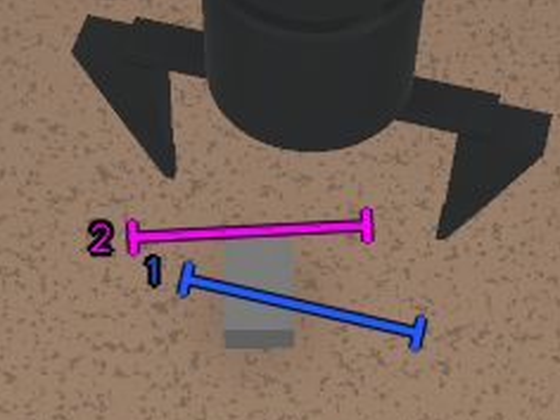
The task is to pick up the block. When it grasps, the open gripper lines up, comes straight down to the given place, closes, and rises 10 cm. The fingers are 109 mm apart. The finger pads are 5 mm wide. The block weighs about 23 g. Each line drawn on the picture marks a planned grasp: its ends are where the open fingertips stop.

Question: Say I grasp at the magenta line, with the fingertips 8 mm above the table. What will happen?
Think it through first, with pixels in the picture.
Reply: Open fingertips: [132, 237] and [366, 225]
Way in: clear.
Between the pads: nothing. They close 7 mm to the side of it.
Answer: The fingers miss it, and close on air.
